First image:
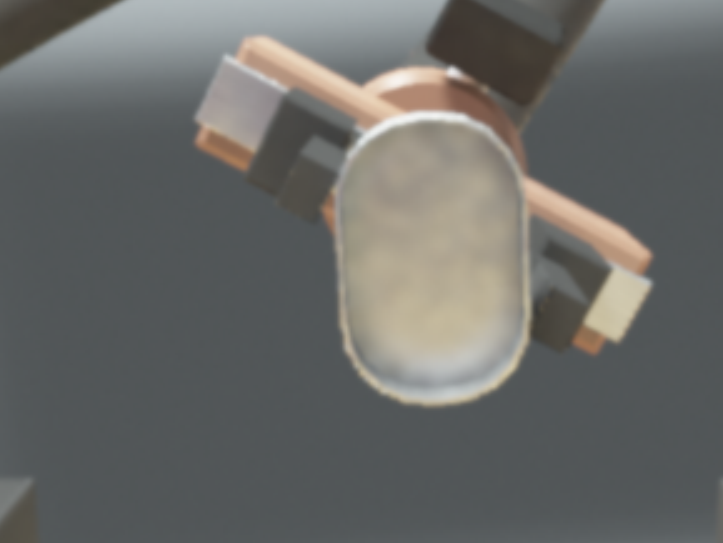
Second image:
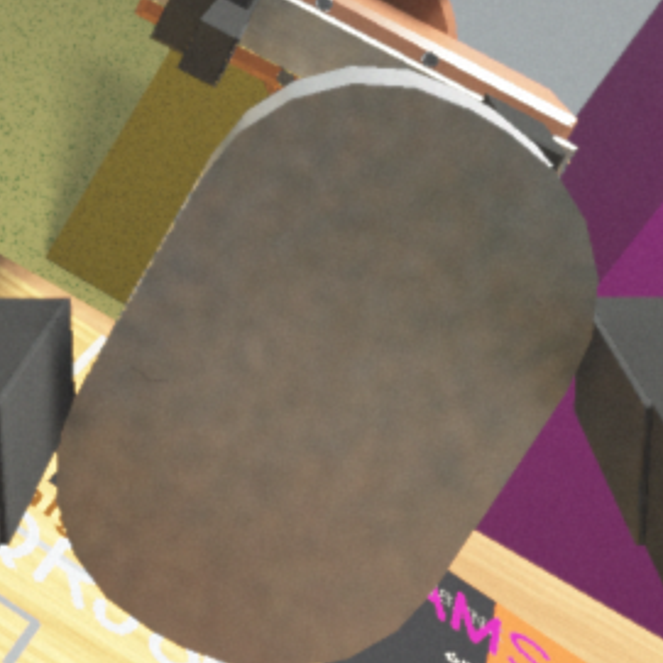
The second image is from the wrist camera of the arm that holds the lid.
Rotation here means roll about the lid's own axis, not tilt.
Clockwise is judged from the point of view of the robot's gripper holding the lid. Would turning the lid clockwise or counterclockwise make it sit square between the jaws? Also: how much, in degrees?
31° counterclockwise
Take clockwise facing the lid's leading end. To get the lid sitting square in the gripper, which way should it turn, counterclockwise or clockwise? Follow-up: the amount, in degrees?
31° clockwise
